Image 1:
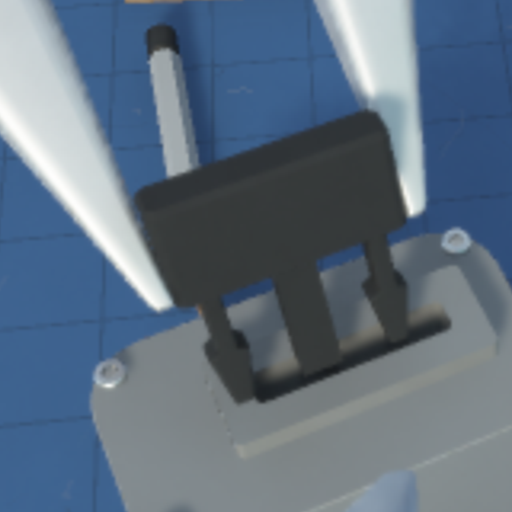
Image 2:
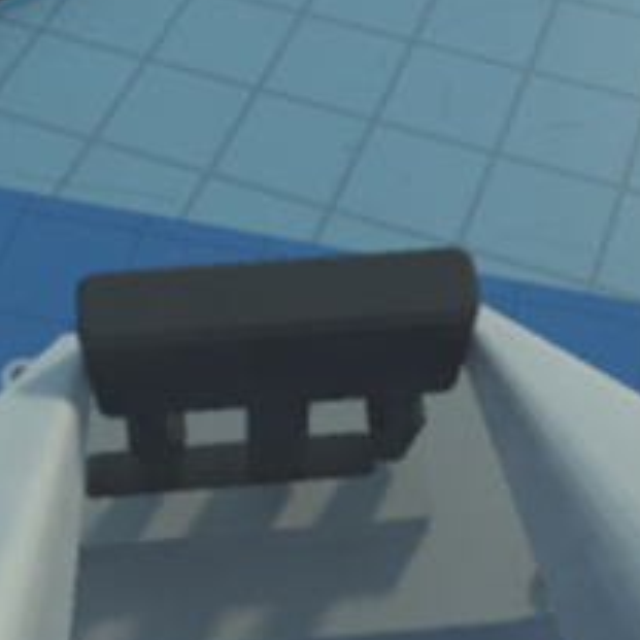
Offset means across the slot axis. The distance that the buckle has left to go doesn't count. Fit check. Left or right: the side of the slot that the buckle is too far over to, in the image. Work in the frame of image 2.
Right
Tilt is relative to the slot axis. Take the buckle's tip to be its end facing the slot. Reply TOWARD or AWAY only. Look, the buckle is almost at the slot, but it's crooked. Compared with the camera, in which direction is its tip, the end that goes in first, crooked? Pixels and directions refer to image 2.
AWAY
